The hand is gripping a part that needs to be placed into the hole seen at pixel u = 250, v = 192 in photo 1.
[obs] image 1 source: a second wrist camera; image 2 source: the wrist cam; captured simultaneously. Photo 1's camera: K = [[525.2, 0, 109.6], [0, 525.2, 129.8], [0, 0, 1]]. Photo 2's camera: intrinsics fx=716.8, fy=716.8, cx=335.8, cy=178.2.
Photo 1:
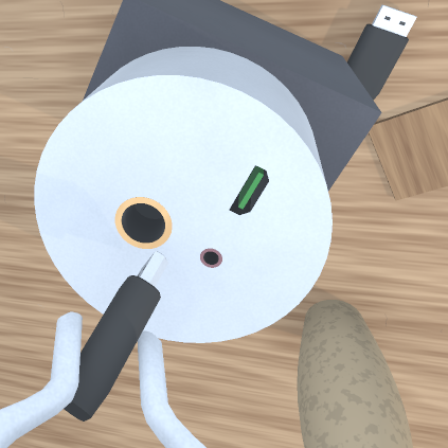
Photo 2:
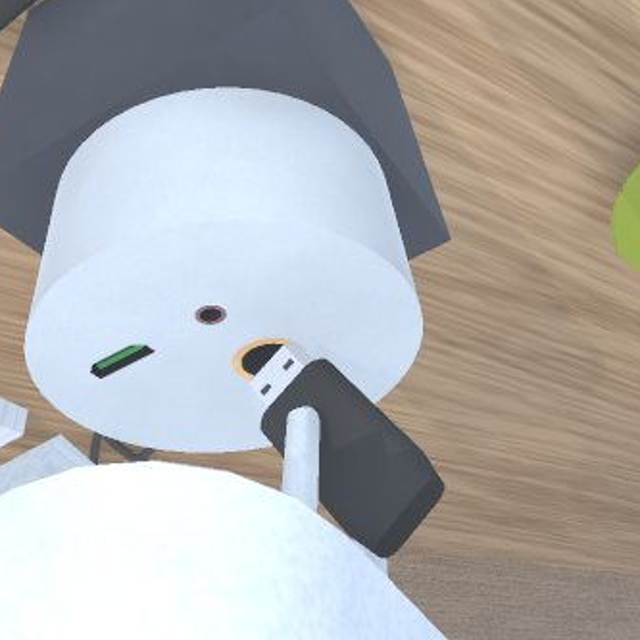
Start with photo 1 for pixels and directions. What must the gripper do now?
Tilt the part's rear end 14° right and 29° closer to the camera, pivoting on its leading end. Roll it 3° counterclockwise, as seen from its rear end. Shift the part 2.0 cm right and 2.3 cm closer to the camera. Then push it straight in.
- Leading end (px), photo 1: [156, 263]
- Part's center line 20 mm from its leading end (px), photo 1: [118, 329]
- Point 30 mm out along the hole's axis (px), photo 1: [247, 256]
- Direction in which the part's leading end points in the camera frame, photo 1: [0.51, -0.66, 0.55]
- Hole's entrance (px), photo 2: [119, 360]
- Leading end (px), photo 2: [270, 368]
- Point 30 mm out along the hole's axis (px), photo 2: [104, 510]
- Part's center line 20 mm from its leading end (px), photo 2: [332, 434]
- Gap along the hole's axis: 0.8 cm
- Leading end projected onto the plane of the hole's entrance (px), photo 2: [268, 336]
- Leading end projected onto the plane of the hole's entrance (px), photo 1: [161, 248]
